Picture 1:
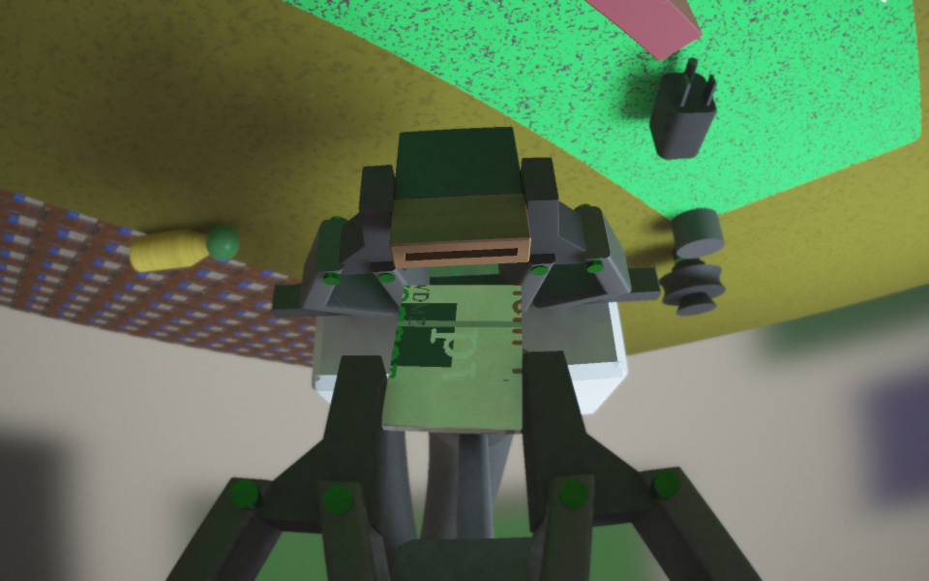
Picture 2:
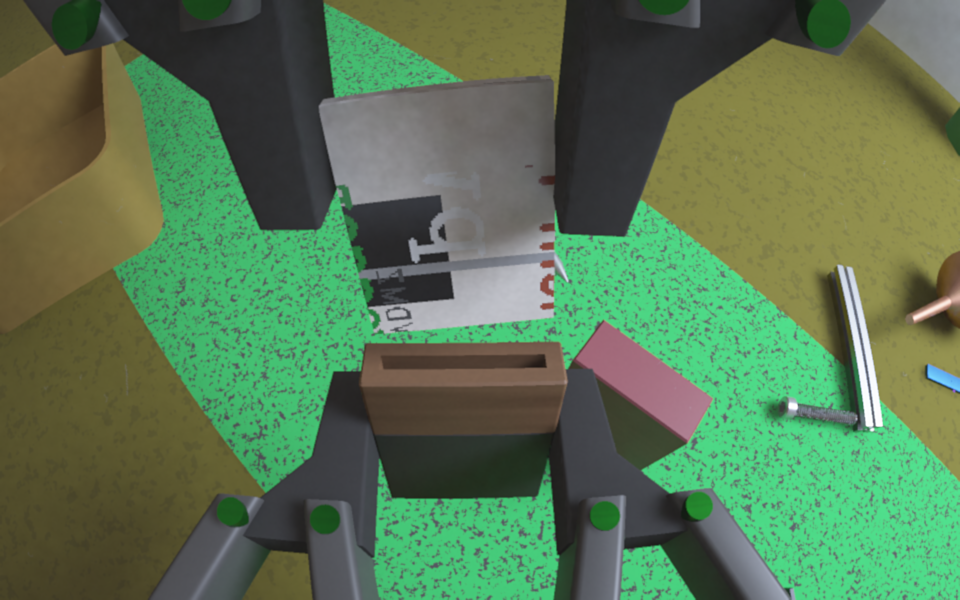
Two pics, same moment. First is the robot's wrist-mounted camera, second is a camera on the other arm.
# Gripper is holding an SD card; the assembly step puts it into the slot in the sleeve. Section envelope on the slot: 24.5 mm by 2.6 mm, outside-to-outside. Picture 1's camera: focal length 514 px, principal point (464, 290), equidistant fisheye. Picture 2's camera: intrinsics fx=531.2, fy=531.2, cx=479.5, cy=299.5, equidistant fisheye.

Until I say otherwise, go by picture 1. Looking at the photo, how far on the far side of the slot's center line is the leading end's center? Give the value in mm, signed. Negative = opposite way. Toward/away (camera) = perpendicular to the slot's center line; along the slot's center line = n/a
0.2
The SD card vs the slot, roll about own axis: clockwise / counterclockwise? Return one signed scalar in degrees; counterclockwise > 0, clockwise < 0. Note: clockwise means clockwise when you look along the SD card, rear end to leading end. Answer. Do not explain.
2
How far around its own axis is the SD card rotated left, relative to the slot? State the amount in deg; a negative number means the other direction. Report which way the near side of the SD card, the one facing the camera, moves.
2
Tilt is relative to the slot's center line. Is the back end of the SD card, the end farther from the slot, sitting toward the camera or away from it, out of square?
Toward the camera
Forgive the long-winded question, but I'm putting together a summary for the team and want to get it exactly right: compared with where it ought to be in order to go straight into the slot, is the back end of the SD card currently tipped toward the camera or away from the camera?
Toward
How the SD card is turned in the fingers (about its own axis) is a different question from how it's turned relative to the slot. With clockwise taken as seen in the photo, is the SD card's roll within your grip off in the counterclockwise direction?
Yes
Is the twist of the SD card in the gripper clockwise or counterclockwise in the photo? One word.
counterclockwise
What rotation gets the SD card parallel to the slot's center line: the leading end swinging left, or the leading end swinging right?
Left
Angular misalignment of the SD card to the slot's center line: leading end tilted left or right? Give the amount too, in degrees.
5 degrees right
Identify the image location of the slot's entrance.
(460, 254)
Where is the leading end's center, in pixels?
(462, 287)
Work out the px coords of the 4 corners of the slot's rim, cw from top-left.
(403, 253), (517, 248), (517, 255), (405, 261)
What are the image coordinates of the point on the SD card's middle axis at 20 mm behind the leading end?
(455, 371)
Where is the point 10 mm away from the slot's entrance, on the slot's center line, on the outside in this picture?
(462, 292)
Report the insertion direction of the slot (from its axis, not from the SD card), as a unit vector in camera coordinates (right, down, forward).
[-0.03, -0.81, 0.58]
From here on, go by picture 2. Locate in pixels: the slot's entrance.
(462, 362)
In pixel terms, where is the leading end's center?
(463, 322)
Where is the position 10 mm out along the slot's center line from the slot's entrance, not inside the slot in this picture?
(462, 314)
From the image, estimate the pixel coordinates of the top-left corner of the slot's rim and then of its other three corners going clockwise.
(380, 355), (545, 354), (546, 367), (379, 369)
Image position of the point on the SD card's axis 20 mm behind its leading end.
(446, 188)
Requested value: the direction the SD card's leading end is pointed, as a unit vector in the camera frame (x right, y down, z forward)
[0.07, 0.77, 0.64]
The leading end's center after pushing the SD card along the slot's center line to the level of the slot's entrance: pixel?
(463, 362)
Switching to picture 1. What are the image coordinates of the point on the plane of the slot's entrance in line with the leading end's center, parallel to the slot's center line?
(461, 254)
